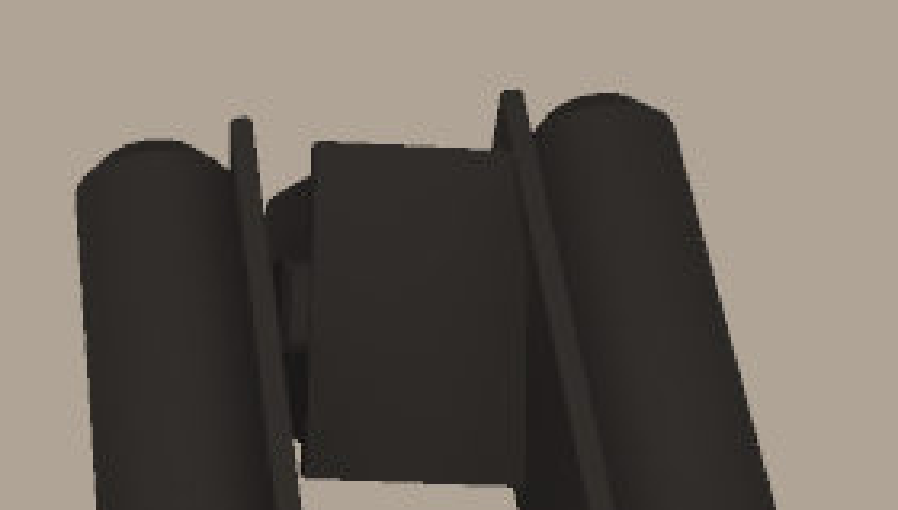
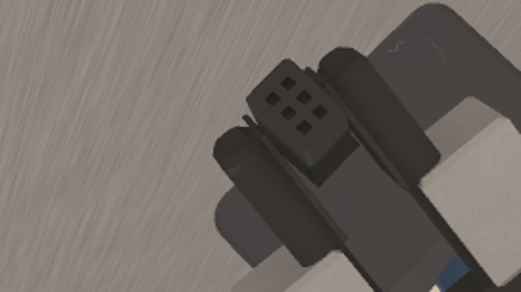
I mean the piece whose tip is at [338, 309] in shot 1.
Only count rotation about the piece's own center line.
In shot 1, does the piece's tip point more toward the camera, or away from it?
away

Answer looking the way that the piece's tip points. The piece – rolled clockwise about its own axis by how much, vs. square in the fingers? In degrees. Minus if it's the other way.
+8.5

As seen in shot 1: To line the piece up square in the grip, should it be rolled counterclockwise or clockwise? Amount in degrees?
counterclockwise, 8.5 degrees

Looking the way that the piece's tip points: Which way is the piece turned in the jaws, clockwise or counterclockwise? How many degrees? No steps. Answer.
clockwise, 8.5 degrees
